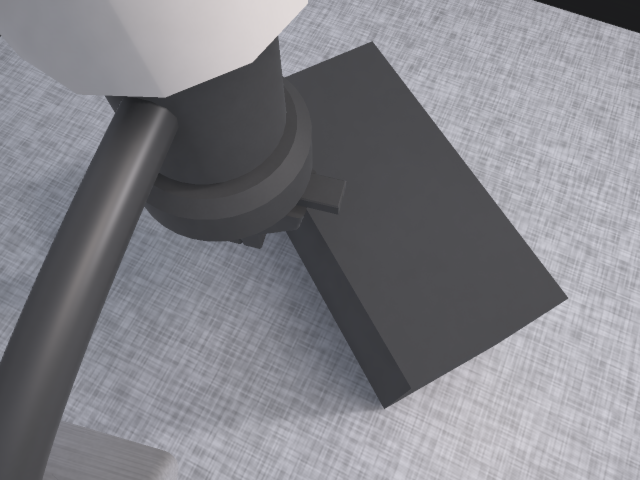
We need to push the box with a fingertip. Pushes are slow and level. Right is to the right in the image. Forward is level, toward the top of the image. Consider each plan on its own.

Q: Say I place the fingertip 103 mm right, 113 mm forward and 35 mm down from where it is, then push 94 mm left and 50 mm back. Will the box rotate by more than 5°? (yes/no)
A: yes

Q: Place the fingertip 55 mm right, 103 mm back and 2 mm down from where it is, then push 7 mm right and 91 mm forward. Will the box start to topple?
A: No
